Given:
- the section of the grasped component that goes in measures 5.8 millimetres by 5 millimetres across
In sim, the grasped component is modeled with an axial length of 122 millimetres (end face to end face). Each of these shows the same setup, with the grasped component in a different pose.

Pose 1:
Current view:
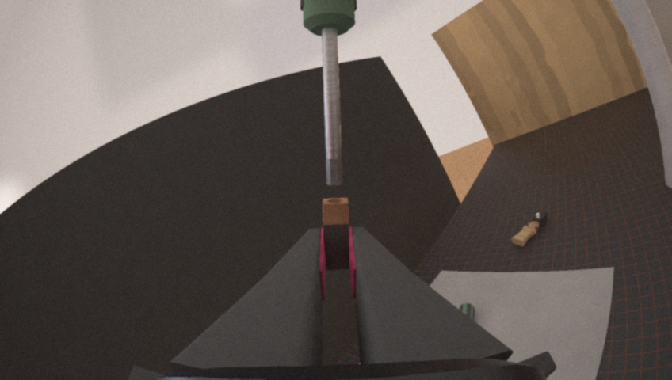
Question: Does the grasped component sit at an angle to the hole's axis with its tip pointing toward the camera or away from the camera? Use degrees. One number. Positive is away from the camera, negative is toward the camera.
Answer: 0.0

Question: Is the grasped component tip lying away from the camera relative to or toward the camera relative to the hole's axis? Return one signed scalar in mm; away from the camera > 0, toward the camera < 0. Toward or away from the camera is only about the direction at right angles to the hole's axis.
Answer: 0.0

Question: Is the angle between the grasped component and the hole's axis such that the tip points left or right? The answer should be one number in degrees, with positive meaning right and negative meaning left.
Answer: 0.0

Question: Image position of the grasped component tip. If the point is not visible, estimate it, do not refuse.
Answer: [334, 184]

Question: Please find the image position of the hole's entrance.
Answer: [335, 201]

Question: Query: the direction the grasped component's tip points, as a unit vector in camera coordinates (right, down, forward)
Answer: [0.03, 0.98, 0.21]

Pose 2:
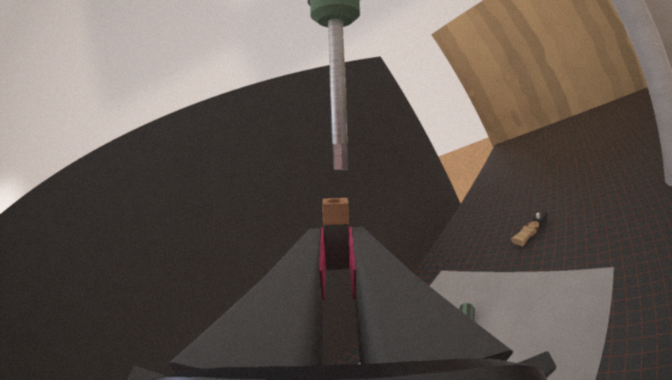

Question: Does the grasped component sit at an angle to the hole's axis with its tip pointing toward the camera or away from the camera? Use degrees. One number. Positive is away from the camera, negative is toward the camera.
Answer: 0.0

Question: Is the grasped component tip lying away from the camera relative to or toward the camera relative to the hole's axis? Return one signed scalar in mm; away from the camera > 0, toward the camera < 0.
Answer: 3.2

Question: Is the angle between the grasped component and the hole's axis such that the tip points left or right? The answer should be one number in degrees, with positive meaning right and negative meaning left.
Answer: 0.0

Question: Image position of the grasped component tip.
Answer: [340, 169]

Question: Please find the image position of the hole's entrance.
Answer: [335, 201]

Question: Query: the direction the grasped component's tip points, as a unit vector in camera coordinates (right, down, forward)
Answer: [0.03, 0.98, 0.21]

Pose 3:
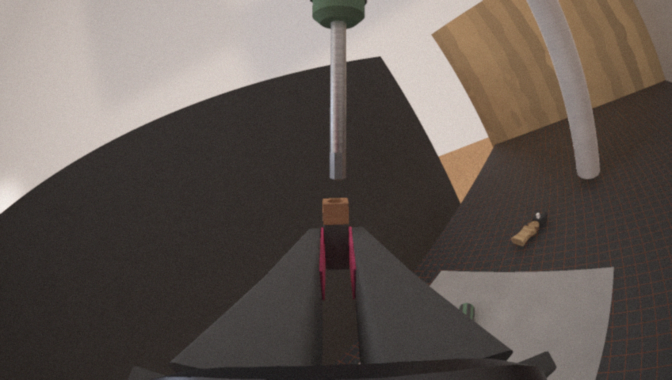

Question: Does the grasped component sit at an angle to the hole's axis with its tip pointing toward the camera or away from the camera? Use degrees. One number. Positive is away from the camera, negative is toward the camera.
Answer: 1.2

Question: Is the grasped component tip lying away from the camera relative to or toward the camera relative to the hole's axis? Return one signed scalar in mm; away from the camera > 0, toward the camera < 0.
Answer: -0.4

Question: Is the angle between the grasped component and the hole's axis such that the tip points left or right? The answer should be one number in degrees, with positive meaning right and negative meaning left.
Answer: -2.1

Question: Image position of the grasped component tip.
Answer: [337, 178]

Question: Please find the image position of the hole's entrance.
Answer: [335, 201]

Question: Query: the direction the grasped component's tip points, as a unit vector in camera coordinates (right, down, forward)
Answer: [0.00, 0.97, 0.23]

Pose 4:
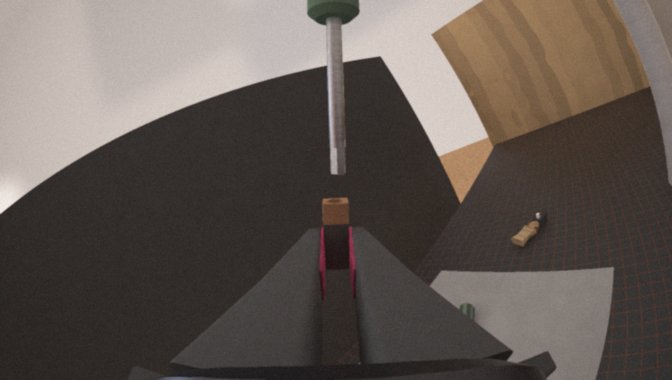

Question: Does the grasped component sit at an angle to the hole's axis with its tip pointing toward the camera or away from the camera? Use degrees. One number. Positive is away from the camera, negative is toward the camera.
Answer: 1.7

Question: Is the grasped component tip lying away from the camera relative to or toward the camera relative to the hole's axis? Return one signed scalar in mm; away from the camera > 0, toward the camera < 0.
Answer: 0.3

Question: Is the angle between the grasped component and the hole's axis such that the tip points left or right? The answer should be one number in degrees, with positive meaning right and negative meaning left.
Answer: -0.2

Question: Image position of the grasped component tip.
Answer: [338, 173]

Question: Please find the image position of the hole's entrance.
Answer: [335, 201]

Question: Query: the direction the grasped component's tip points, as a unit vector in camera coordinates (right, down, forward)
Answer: [0.03, 0.97, 0.24]

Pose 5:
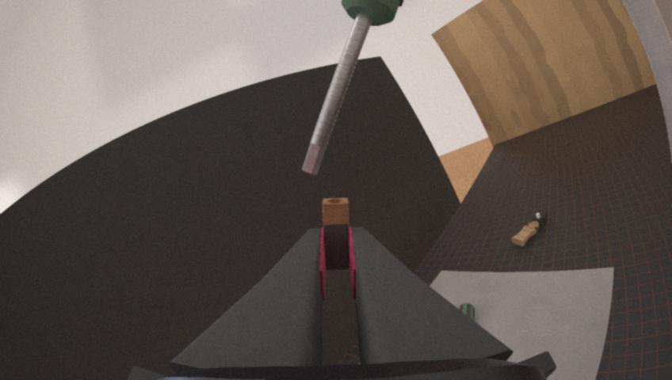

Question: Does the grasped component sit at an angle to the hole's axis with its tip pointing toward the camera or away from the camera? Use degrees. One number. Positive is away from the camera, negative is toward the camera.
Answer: 1.4

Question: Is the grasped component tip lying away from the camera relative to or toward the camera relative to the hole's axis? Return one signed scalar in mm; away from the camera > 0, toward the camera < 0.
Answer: -7.4

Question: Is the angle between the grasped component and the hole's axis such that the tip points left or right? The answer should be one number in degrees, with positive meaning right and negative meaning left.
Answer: -20.9

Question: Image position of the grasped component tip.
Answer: [309, 172]

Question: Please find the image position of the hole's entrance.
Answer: [335, 201]

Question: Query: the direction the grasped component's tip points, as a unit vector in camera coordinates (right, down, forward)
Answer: [-0.33, 0.92, 0.20]

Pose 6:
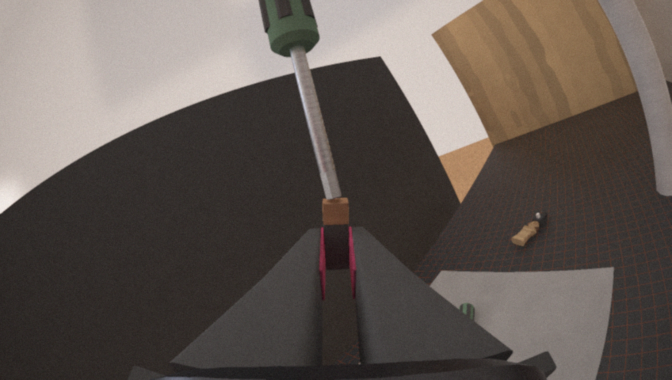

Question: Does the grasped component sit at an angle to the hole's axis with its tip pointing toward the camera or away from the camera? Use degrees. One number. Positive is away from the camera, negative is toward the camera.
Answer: -8.0

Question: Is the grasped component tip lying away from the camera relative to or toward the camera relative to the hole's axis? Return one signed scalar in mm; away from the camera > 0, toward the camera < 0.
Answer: -4.6

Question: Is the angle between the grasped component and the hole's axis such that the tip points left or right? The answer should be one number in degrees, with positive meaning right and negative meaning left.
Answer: 12.2

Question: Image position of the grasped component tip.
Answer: [334, 198]

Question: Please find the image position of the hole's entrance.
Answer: [335, 201]

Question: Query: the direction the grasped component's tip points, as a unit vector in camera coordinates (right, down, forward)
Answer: [0.24, 0.97, 0.07]

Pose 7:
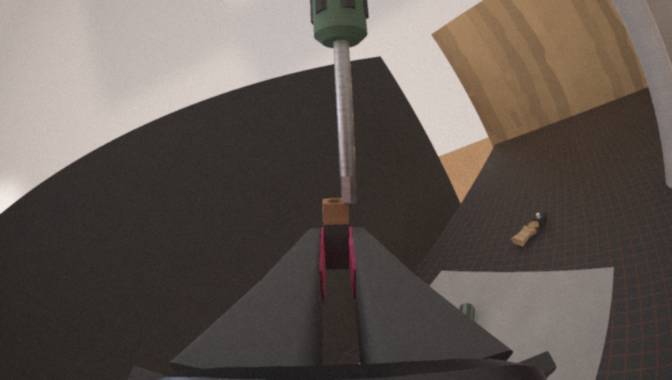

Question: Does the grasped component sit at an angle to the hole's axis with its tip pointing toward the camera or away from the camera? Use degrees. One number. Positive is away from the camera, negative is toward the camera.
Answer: -1.1

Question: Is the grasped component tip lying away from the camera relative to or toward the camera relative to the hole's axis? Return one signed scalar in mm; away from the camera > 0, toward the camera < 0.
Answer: -3.1

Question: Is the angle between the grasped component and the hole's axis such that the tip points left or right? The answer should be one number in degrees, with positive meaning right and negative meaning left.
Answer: 1.0

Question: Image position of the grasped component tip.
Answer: [349, 202]

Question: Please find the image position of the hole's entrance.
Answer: [335, 201]

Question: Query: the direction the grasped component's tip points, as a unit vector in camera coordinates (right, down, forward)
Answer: [0.05, 0.98, 0.19]

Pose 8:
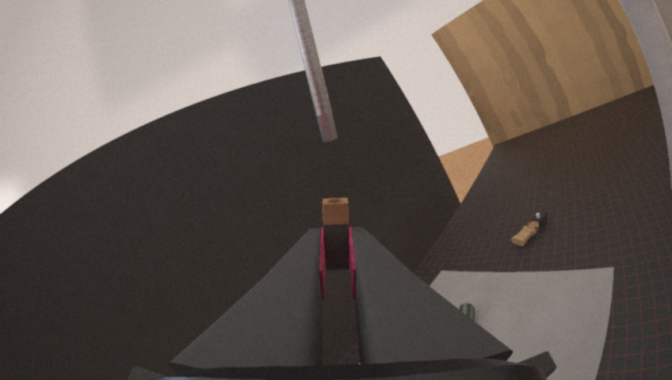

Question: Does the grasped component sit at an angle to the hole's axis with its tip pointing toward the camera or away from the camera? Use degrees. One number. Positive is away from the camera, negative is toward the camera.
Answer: 8.3

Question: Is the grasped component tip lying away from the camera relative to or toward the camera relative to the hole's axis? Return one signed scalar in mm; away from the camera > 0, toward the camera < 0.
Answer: 0.9

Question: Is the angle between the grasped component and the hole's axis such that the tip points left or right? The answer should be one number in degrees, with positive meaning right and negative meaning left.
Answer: 11.1

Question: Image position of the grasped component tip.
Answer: [330, 140]

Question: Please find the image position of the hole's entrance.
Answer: [335, 201]

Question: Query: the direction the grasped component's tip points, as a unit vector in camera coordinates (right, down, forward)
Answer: [0.22, 0.91, 0.35]
